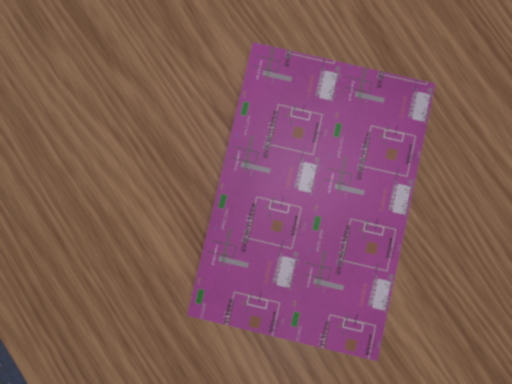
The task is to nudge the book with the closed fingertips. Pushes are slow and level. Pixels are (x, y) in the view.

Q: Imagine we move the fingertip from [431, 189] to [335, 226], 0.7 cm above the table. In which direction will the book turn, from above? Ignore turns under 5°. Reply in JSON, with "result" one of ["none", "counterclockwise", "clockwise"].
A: {"result": "clockwise"}
